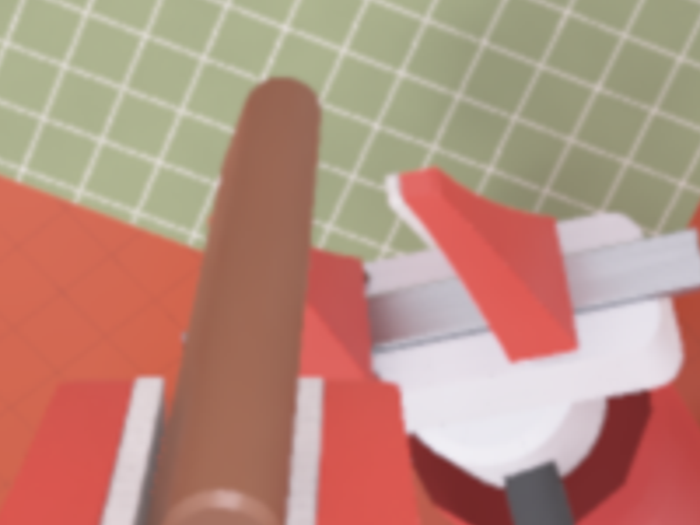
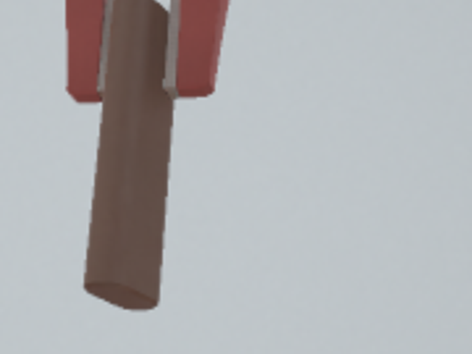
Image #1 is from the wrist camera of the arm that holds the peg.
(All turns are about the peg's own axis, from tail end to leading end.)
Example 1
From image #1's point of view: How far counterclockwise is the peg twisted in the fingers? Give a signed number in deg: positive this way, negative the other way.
-19.8
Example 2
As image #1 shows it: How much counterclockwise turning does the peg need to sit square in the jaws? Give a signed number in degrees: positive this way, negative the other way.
19.8
